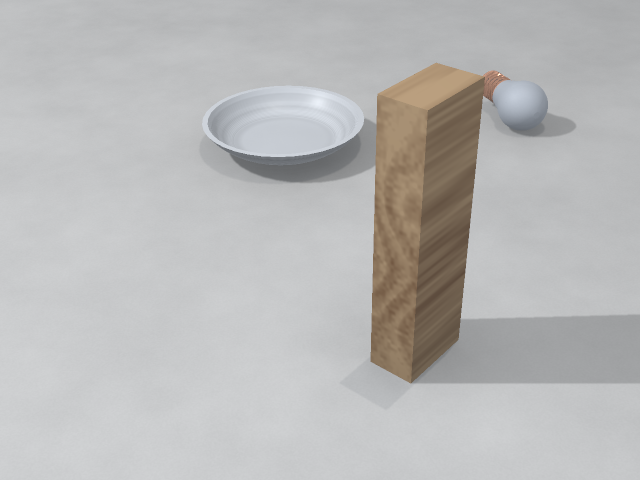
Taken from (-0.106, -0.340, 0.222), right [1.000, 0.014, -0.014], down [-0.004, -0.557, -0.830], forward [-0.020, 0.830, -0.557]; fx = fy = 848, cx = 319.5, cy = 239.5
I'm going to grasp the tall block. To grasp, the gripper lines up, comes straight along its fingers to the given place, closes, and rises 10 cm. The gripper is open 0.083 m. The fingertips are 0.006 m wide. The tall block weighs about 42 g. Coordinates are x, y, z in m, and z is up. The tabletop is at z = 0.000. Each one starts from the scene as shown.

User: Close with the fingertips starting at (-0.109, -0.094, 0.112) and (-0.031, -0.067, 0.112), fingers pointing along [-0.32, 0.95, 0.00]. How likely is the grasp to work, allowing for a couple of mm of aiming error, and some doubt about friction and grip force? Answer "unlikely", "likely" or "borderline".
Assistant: borderline

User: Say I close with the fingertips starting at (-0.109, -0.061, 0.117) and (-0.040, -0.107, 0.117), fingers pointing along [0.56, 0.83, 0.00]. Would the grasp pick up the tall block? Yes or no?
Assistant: No

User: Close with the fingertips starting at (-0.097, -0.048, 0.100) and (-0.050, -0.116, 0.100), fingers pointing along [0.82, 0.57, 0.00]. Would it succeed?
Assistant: Yes

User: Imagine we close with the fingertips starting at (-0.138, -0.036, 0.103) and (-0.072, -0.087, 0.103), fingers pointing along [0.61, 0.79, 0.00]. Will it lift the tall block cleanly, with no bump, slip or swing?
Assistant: No

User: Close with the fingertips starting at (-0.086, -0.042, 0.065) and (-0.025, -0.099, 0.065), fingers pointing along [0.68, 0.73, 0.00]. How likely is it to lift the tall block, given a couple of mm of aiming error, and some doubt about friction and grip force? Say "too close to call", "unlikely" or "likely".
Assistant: likely

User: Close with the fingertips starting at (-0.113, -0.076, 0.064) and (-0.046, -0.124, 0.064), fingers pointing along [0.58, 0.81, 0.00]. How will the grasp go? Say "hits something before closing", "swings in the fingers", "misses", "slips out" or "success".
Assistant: success
